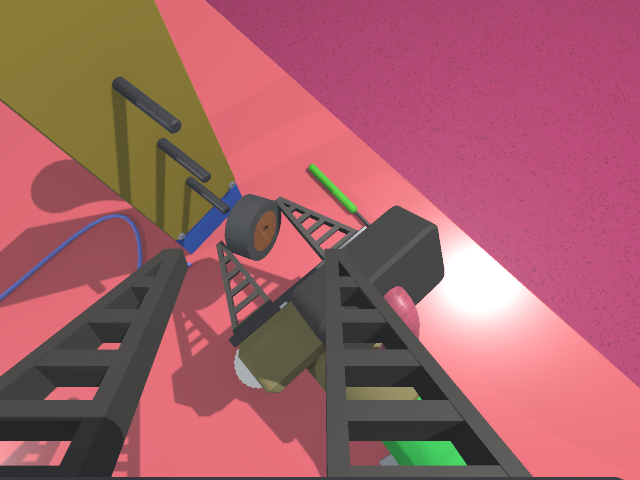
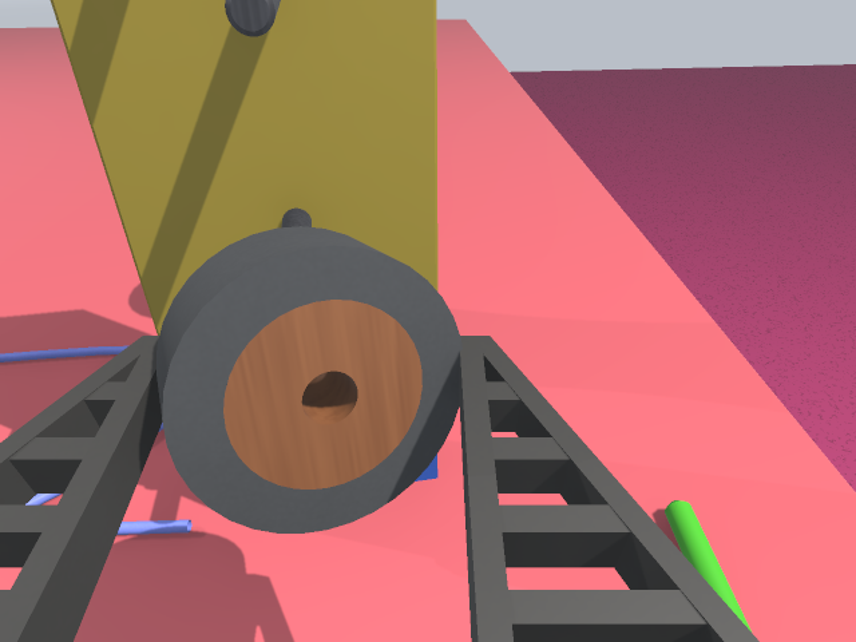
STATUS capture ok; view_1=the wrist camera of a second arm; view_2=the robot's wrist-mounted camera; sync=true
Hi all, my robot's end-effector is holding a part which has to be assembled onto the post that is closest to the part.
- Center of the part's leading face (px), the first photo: x=243, y=223
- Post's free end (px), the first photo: x=227, y=210
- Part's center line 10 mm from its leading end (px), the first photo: x=256, y=228
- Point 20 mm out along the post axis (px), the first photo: x=250, y=229
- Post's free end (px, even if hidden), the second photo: x=296, y=301
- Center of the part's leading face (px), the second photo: x=298, y=355
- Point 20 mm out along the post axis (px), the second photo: x=295, y=374
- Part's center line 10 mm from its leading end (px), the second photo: x=316, y=379
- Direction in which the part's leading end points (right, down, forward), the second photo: [-0.44, -0.28, 0.85]
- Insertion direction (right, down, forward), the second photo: [-0.18, -0.54, 0.83]
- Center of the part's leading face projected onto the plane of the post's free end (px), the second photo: x=298, y=310
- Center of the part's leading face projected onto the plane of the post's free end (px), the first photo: x=228, y=211

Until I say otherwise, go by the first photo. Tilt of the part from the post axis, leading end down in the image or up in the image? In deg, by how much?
18° down

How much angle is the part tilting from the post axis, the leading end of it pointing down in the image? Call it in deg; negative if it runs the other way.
+18

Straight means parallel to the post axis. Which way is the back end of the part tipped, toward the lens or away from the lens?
Toward the lens

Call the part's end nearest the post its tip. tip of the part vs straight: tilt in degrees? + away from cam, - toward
+11°

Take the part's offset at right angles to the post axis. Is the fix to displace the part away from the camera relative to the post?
No

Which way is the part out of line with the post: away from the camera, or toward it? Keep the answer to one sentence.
It is out of line away from the camera.

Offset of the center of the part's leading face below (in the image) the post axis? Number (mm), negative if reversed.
+0.1

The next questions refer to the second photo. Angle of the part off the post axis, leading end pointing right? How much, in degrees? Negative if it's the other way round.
-14

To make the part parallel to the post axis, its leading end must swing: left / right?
Right
